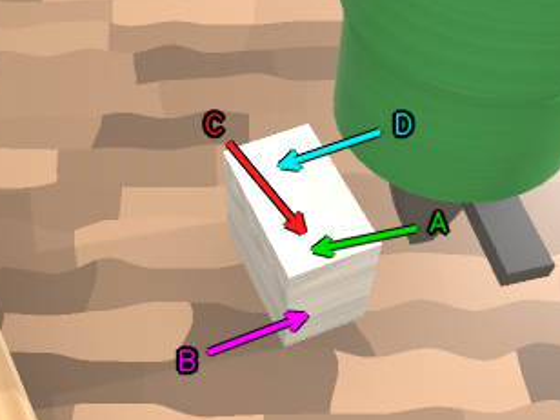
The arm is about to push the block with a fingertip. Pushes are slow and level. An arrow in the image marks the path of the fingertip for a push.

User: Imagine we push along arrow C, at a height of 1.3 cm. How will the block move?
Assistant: It slides, and turns clockwise by about 10° (seen from above).
